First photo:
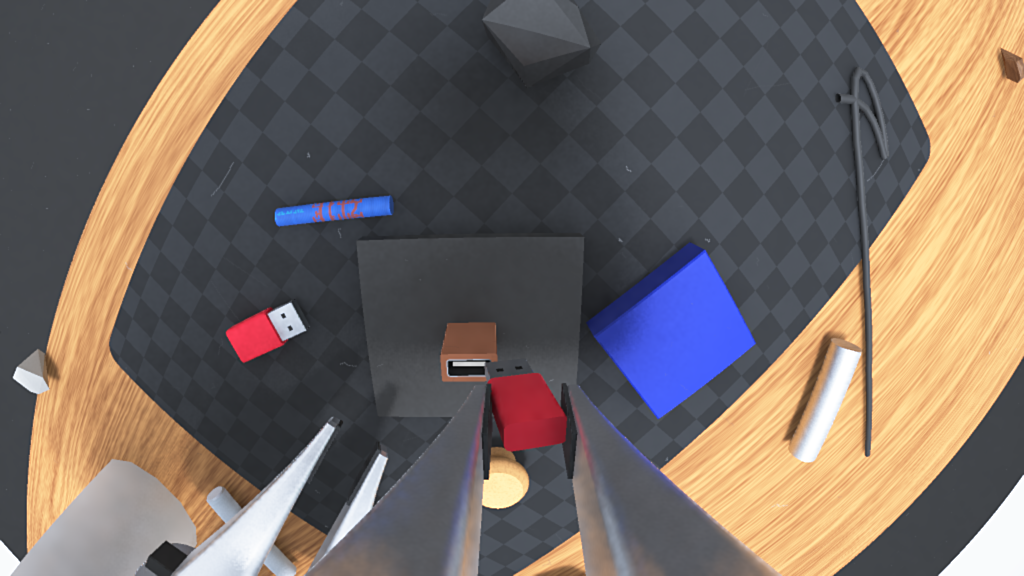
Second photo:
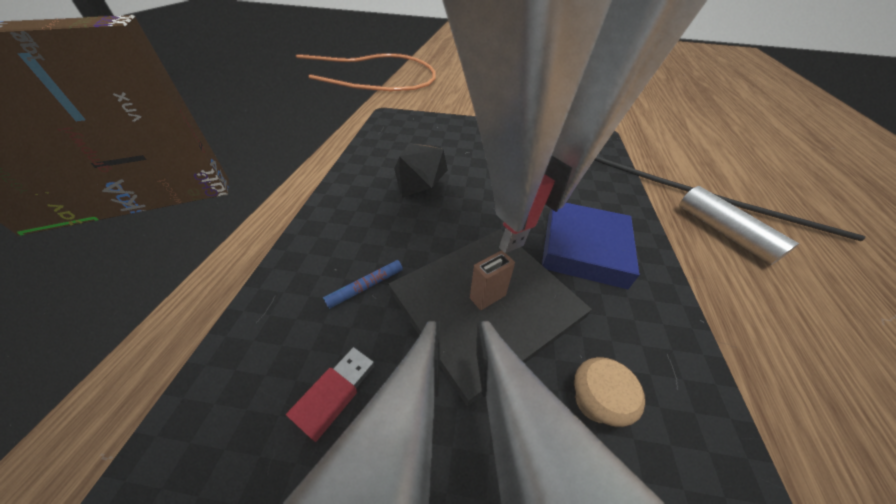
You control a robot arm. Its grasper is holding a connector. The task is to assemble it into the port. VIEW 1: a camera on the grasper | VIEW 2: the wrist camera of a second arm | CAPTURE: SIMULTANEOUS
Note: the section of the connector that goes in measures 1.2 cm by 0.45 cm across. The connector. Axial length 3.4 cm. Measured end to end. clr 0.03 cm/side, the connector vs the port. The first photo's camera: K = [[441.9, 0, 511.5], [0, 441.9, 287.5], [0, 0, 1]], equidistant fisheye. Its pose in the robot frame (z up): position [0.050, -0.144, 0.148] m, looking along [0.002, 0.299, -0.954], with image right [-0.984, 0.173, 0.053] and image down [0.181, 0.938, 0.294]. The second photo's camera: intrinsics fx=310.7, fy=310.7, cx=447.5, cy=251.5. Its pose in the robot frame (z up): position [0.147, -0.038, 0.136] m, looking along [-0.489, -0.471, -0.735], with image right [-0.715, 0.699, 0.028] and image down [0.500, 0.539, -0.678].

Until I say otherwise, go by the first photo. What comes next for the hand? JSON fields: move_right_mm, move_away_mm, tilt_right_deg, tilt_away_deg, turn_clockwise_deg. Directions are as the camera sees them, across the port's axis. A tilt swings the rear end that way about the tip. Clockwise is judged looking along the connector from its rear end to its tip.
{"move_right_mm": -10.5, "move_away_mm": 2.0, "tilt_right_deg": -9, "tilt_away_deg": 1, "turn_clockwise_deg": 1}
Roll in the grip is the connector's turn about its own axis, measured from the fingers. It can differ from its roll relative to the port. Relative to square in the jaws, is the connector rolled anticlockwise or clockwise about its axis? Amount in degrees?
Anticlockwise, 1.0°
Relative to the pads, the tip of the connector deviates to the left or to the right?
Left
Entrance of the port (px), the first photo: (469, 367)
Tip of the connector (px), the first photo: (505, 367)
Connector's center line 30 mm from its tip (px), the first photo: (532, 424)
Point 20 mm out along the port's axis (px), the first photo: (466, 403)
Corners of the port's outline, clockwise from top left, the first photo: (447, 360), (490, 359), (490, 375), (448, 375)
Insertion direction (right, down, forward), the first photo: [-0.05, -0.29, 0.95]
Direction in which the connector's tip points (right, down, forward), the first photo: [-0.22, -0.28, 0.94]
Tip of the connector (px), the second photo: (511, 246)
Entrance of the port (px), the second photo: (494, 263)
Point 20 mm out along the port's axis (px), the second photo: (501, 231)
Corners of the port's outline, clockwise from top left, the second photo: (479, 266), (501, 254), (509, 261), (487, 273)
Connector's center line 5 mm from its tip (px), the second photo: (514, 238)
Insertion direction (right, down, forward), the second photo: [-0.03, 0.68, 0.73]
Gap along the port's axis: 3 mm
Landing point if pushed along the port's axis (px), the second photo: (509, 251)
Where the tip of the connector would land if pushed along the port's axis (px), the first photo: (504, 361)
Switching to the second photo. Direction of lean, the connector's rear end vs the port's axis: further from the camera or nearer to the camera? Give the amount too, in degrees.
Further, 7.7°
